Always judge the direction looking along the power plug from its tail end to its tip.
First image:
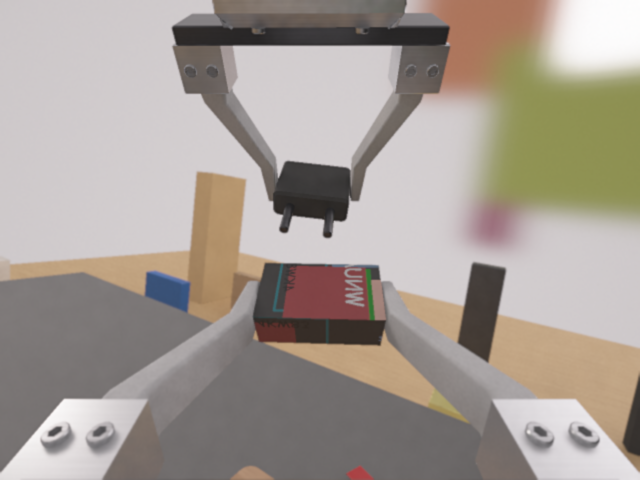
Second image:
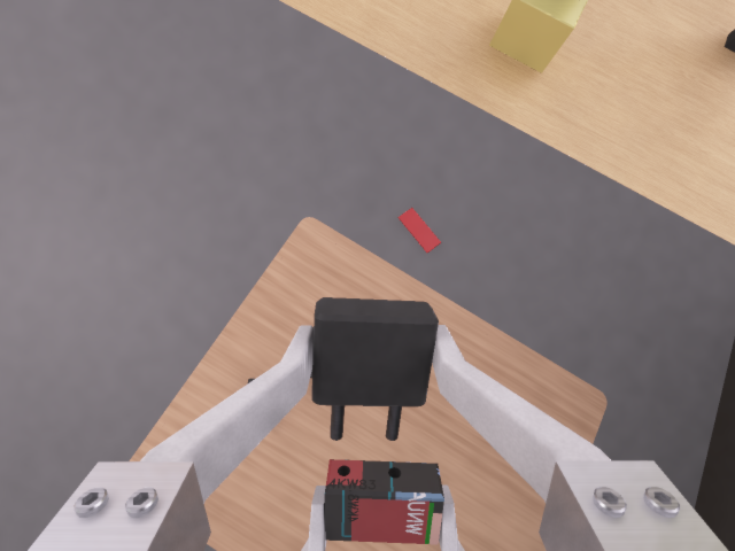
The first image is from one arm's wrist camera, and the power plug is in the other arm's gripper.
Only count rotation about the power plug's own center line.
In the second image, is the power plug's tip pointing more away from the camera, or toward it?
away
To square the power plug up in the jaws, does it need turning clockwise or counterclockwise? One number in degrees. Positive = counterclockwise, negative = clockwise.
-4
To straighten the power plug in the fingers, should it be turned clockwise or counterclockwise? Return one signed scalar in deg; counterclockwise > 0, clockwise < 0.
-4
